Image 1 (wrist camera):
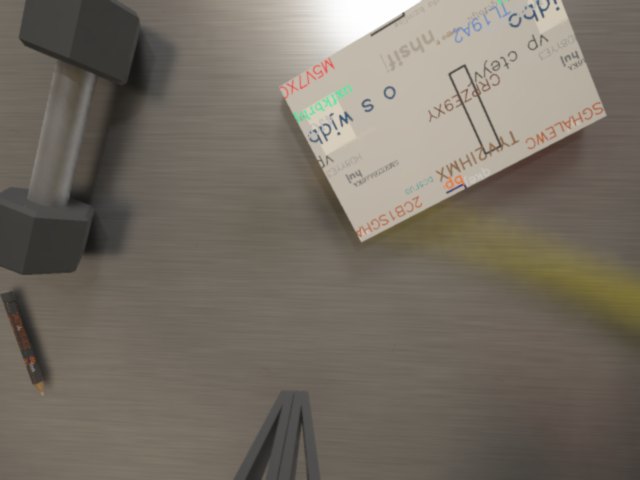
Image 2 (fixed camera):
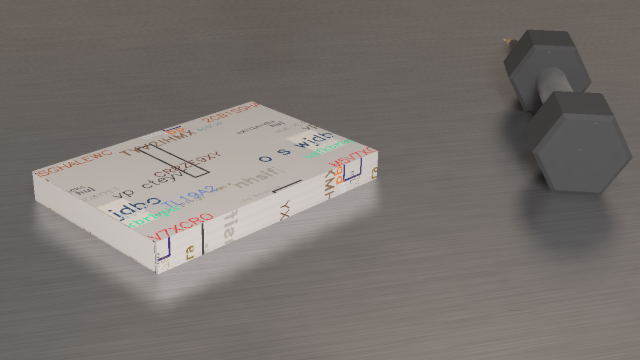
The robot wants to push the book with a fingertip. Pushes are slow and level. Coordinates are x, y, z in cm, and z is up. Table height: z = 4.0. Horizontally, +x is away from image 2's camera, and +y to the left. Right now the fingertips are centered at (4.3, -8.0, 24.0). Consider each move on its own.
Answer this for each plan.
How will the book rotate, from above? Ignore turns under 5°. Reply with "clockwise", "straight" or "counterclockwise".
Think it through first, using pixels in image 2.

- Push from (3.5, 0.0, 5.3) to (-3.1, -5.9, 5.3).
Center of mass: (211, 174)
Path: (180, 107) to (251, 143)
Looking along the push, its line passes 5.0 cm left of the center of mass.
Pushing on the left turns it clockwise.
Answer: clockwise

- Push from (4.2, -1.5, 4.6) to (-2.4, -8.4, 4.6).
Center of mass: (211, 174)
Path: (201, 111) to (288, 148)
Looking along the push, its line passes 7.4 cm left of the center of mass.
Pushing on the left turns it clockwise.
Answer: clockwise

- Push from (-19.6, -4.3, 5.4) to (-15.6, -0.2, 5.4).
Center of mass: (211, 174)
Path: (205, 258) to (141, 222)
Looking along the push, its line passes 7.8 cm left of the center of mass.
Pushing on the left turns it clockwise.
Answer: clockwise

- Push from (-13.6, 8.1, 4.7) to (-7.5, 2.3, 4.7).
Center of mass: (211, 174)
Path: (11, 212) to (124, 173)
Looking along the push, its line passes 4.5 cm left of the center of mass.
Pushing on the left turns it clockwise.
Answer: clockwise

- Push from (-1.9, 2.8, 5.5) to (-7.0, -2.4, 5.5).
Center of mass: (211, 174)
Path: (130, 131) to (196, 161)
The line of the push goes through the center of mass.
That leaves almost no lever to turn it.
Answer: straight

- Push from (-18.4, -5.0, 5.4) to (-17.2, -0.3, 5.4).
Center of mass: (211, 174)
Path: (219, 248) to (139, 235)
Looking along the push, its line passes 9.7 cm left of the center of mass.
Pushing on the left turns it clockwise.
Answer: clockwise
